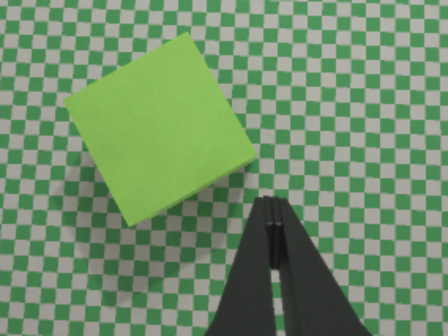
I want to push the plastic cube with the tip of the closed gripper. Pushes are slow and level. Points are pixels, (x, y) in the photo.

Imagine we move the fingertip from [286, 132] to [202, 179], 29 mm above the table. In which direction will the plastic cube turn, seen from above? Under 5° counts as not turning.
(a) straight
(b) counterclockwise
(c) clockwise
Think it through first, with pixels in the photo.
In the photo, it goes mostly left.
The center of mass is at [169, 134].
The push's line passes below the center of mass.
Pushing left, below the center of mass, turns it clockwise.
Answer: c
